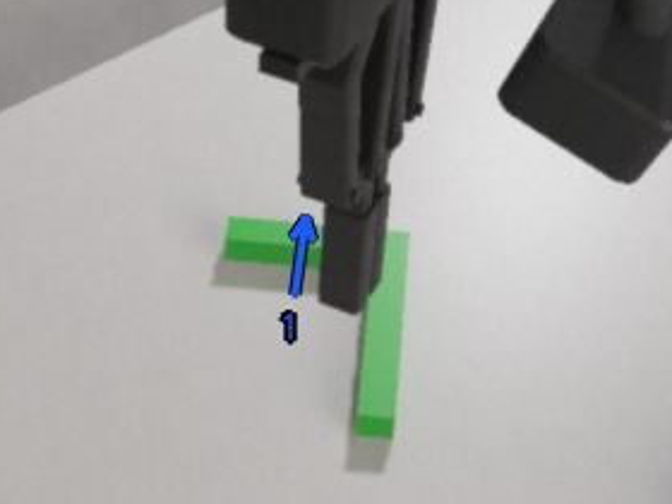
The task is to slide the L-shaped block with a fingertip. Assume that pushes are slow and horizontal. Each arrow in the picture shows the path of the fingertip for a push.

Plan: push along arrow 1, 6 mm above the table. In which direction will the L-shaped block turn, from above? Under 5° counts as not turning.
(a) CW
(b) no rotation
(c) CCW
a
